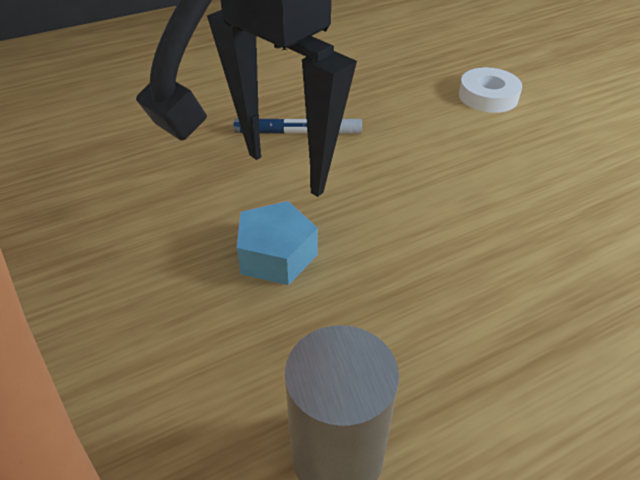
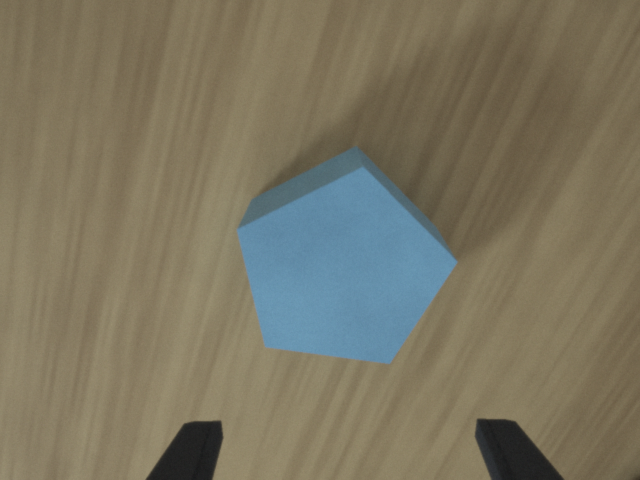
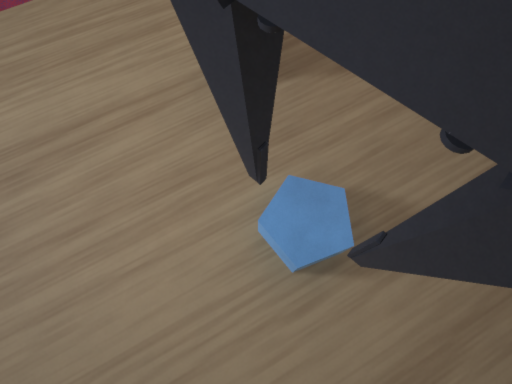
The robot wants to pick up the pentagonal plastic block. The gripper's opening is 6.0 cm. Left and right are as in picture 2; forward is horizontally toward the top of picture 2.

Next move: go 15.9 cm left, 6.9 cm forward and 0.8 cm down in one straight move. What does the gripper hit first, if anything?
Nothing
